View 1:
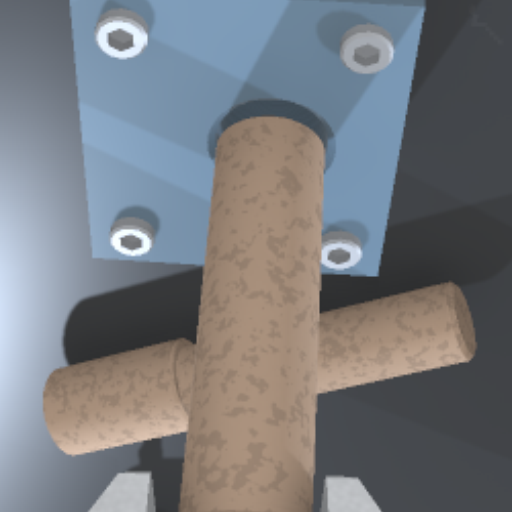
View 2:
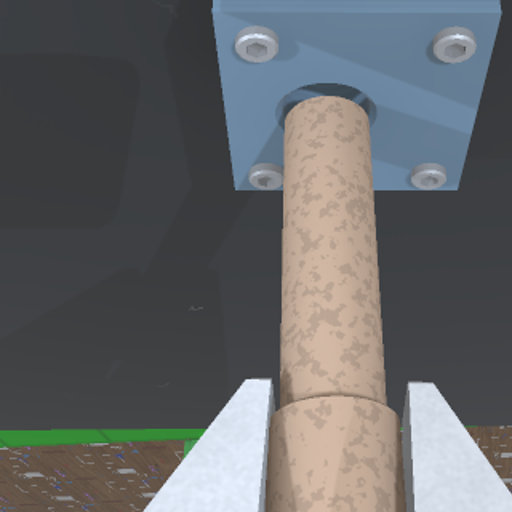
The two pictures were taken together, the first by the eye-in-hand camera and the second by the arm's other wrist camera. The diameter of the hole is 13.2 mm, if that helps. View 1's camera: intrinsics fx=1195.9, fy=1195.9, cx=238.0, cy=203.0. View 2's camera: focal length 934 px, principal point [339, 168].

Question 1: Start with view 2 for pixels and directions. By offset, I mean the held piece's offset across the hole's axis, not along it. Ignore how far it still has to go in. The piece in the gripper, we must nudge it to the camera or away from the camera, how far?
To the camera, 0.7 mm.

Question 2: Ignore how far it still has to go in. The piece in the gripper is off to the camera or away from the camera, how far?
Away from the camera, 0.7 mm.

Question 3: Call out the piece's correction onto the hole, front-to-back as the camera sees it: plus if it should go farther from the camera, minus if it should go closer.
-0.7 mm

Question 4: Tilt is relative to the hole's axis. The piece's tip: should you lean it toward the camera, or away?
toward

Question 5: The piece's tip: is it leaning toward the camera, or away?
away
